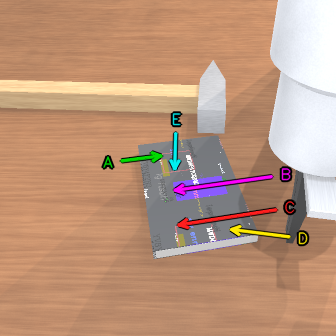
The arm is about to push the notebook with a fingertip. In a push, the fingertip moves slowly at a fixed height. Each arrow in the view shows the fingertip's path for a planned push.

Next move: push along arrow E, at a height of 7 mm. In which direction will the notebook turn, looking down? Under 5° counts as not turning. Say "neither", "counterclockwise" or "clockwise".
counterclockwise

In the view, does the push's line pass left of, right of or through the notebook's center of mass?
Left of it

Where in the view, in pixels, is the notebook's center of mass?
(190, 188)
